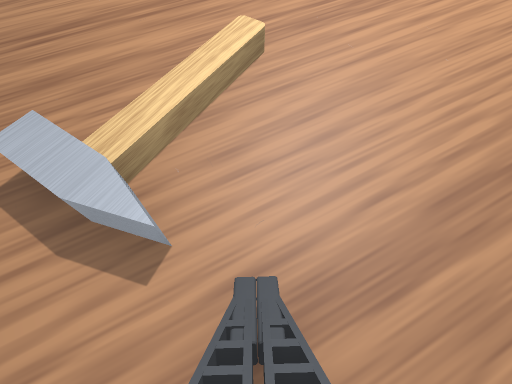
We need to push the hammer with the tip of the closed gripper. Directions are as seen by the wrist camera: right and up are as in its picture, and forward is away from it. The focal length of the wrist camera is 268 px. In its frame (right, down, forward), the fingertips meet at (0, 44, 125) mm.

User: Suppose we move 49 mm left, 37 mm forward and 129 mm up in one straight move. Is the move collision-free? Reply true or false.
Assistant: true
